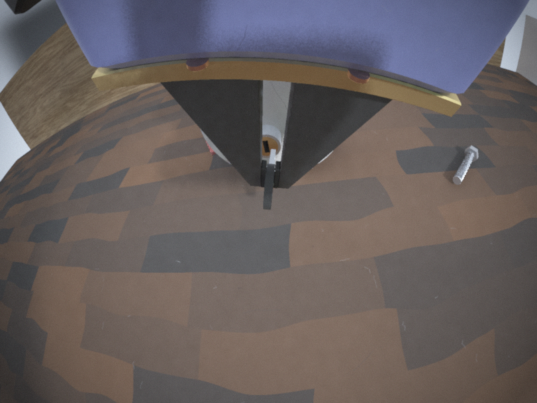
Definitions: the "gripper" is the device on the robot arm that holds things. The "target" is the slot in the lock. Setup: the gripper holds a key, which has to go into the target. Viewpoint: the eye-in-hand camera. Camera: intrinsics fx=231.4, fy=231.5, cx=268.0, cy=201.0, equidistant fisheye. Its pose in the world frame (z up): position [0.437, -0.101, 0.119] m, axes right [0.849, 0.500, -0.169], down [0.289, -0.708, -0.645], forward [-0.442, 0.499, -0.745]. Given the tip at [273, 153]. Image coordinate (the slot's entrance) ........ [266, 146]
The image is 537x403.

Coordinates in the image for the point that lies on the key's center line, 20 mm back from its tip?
[270, 172]

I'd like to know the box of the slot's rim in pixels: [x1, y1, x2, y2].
[262, 140, 270, 152]

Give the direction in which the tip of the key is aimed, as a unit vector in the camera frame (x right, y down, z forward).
[0.08, -0.67, 0.74]

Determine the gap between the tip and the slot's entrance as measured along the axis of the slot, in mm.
7.0

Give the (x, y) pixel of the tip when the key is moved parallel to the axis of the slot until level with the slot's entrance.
[273, 146]

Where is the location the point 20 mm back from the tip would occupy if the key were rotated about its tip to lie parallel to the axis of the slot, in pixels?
[271, 176]

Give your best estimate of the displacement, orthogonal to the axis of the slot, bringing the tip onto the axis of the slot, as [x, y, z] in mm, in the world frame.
[-4.1, -2.1, 0.3]

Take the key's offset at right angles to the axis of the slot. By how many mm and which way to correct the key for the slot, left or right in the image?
4.6 mm left

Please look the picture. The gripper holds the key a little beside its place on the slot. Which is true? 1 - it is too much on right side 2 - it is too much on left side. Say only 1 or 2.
1

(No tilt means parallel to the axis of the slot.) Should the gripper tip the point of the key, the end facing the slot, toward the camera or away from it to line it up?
Toward the camera

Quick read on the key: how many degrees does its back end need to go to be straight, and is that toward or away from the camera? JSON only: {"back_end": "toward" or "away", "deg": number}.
{"back_end": "away", "deg": 7}

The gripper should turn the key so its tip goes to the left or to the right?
So the tip goes to the left.

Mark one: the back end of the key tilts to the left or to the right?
left

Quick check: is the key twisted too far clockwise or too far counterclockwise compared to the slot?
clockwise

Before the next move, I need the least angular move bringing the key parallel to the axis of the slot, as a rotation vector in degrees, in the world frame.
[7, 3, 0]

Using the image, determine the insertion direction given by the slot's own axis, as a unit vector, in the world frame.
[-0.46, 0.89, 0.00]
